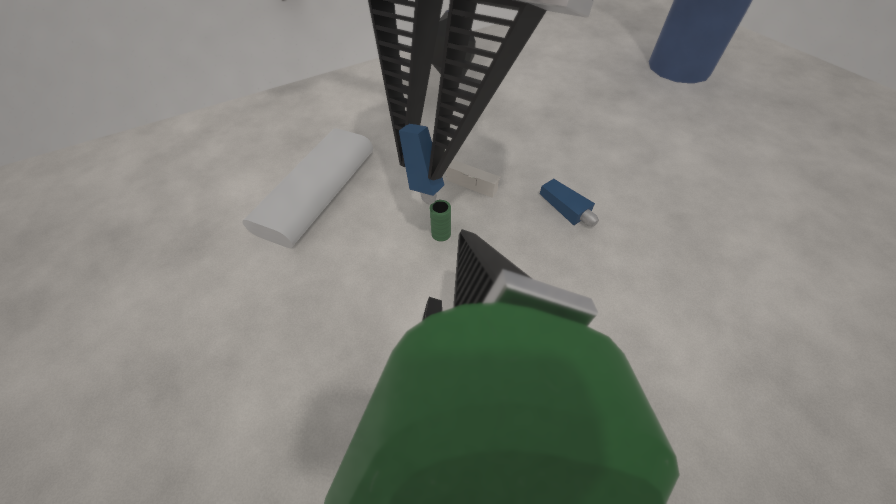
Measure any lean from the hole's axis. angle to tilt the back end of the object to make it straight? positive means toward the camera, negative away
+11°
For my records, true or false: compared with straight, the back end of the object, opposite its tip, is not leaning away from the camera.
False
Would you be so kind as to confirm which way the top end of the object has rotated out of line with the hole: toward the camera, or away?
Away
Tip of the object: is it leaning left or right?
Right.
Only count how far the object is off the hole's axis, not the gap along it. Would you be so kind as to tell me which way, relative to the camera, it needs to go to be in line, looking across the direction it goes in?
Away from the camera
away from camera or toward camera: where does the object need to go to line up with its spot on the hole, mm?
away from camera, 7 mm
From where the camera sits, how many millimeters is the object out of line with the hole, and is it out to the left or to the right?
6 mm, to the left
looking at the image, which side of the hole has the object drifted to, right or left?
left
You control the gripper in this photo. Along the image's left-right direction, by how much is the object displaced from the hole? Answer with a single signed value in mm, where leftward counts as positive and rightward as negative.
+6 mm
